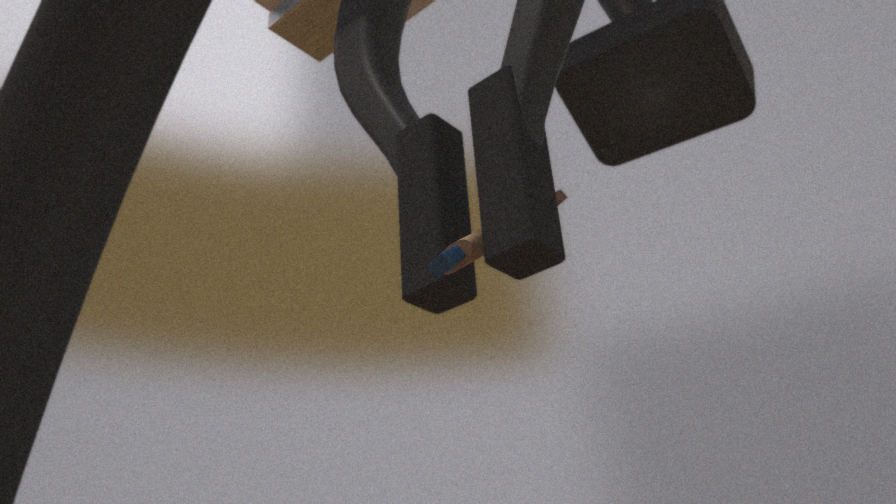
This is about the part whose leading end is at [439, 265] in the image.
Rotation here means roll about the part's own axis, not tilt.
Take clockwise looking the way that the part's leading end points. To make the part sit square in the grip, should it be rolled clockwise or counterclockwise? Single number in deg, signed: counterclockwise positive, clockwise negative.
15
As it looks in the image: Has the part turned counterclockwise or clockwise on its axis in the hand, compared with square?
Counterclockwise
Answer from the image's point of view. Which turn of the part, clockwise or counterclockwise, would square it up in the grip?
Clockwise
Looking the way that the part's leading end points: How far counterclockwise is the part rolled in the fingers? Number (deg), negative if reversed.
-15
